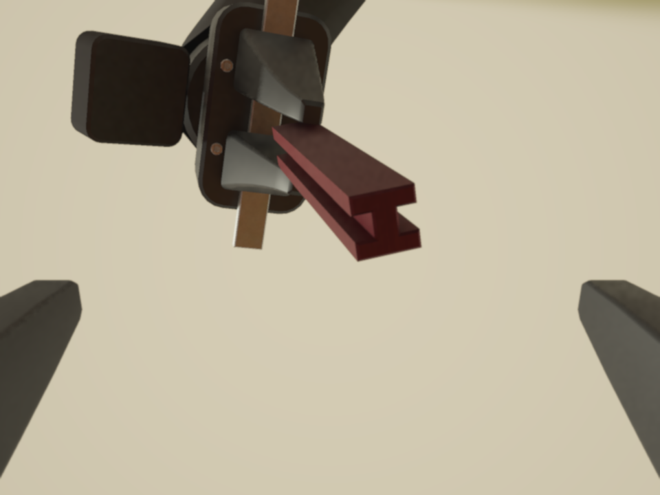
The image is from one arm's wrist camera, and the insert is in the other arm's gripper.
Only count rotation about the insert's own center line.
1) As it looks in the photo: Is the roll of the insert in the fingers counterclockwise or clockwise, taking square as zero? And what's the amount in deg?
Counterclockwise, 18°
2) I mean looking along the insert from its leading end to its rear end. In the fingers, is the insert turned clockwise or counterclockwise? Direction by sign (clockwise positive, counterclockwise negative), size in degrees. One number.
-18
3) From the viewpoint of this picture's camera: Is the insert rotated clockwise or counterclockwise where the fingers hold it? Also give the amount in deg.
Counterclockwise, 18°
